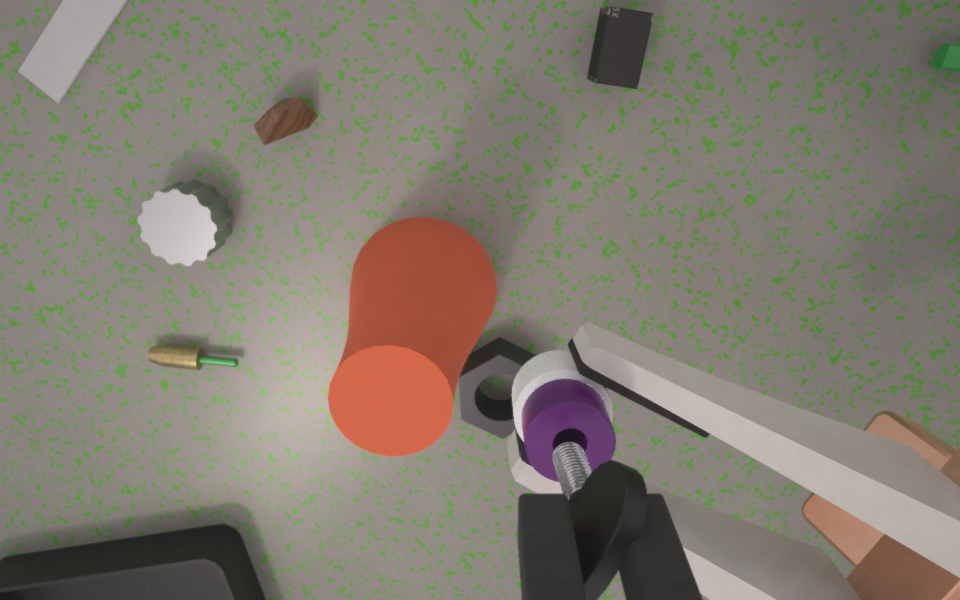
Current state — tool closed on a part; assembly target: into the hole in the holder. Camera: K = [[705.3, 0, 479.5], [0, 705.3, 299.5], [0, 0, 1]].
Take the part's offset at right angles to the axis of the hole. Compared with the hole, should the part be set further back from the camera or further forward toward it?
Further back

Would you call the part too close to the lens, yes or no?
Yes

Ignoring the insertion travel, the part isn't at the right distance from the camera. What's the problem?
It's too close to the camera.

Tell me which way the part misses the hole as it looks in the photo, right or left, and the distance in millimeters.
Left, 1 millimeter

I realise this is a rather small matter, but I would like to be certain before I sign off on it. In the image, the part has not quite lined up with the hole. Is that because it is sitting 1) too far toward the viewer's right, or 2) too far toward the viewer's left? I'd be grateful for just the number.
2

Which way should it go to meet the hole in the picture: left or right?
Right

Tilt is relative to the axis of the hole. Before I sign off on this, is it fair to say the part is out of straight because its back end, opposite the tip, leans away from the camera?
Yes

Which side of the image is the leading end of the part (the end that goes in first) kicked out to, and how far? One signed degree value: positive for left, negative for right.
3.7°

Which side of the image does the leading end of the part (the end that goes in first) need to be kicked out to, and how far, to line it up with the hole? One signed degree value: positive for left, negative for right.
-3.7°

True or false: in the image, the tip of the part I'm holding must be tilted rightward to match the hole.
True
